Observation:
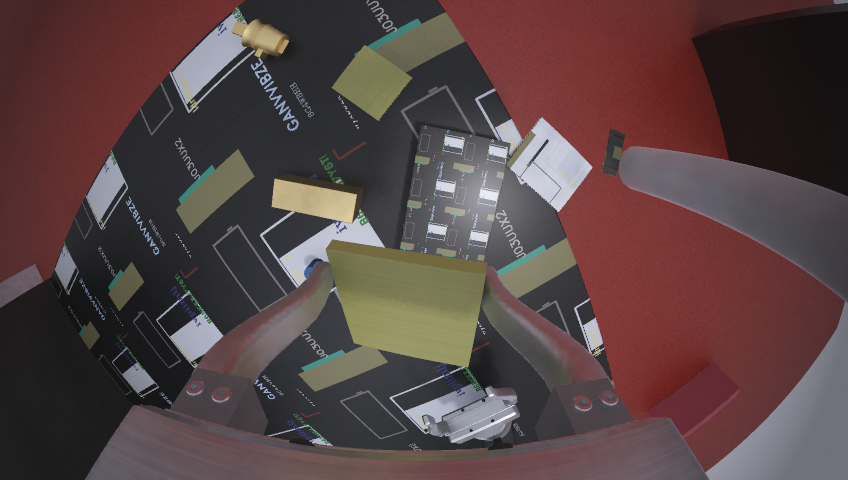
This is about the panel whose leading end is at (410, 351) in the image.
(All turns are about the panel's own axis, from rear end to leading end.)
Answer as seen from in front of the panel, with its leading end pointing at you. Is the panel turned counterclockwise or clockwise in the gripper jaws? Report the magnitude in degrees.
15.0° counterclockwise
